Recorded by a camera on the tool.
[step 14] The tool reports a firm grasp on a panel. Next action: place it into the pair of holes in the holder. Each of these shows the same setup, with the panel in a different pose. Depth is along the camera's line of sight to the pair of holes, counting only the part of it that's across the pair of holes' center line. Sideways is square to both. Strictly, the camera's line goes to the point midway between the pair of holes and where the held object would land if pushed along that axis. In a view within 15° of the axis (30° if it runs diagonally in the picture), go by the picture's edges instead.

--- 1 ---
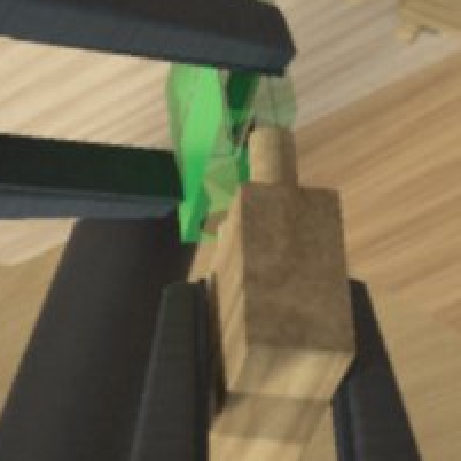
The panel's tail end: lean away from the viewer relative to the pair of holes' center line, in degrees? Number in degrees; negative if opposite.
-2

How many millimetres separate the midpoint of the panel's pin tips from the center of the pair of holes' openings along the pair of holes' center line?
0.5 mm

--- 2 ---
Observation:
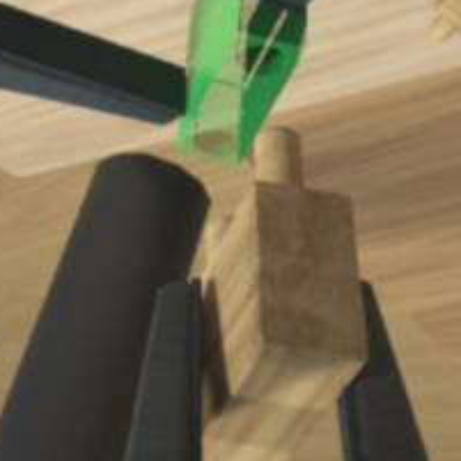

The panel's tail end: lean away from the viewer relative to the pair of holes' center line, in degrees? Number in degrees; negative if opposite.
-2

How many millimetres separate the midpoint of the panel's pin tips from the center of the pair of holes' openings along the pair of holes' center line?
12.9 mm

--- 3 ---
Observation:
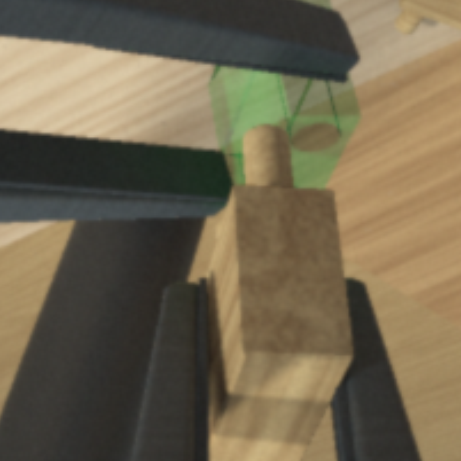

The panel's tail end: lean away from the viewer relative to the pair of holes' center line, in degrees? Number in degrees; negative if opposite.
-2

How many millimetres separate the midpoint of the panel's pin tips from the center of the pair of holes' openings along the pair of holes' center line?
0.5 mm

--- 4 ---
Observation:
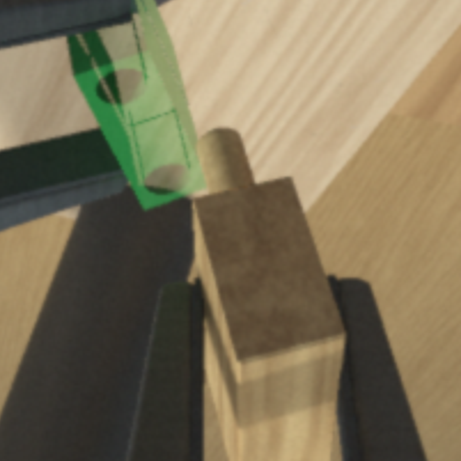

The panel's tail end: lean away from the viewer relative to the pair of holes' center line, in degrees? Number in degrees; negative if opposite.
2

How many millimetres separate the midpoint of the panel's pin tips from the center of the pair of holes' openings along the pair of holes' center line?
3.4 mm

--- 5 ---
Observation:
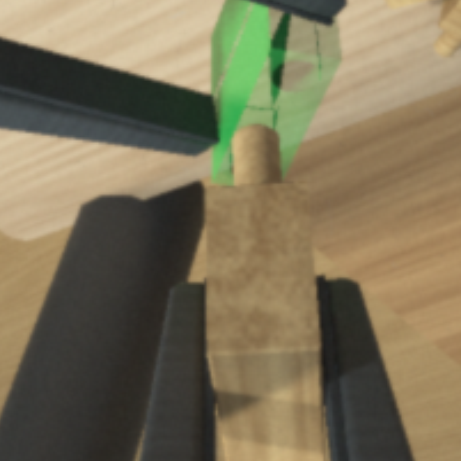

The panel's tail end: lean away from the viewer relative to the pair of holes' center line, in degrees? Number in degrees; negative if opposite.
0

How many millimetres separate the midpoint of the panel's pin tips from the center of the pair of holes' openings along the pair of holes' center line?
7.8 mm

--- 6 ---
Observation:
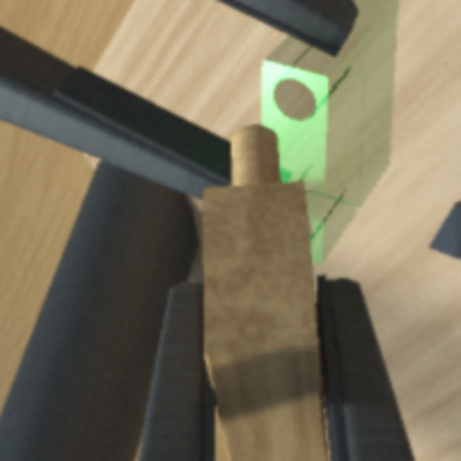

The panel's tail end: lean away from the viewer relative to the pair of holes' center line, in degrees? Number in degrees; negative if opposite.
5

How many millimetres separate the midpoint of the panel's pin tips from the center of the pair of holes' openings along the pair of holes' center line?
9.0 mm

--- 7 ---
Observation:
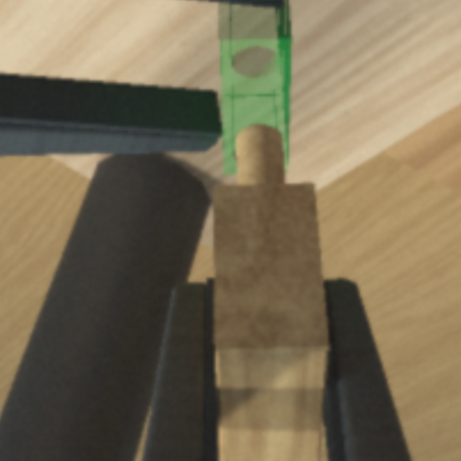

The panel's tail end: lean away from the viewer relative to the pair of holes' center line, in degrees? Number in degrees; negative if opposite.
0

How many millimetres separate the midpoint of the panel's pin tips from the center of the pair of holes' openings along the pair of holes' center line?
12.9 mm

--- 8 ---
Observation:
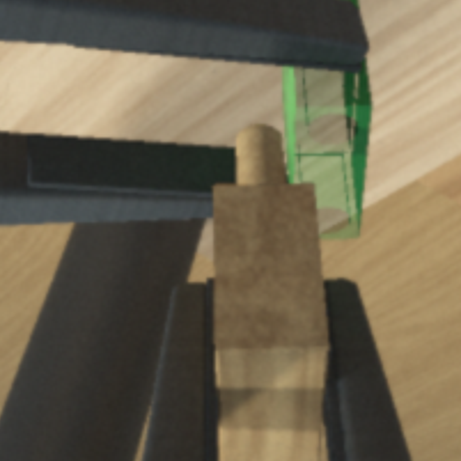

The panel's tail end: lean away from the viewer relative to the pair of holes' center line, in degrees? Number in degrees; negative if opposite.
0

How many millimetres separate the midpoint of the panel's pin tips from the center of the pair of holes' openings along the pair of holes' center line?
0.7 mm
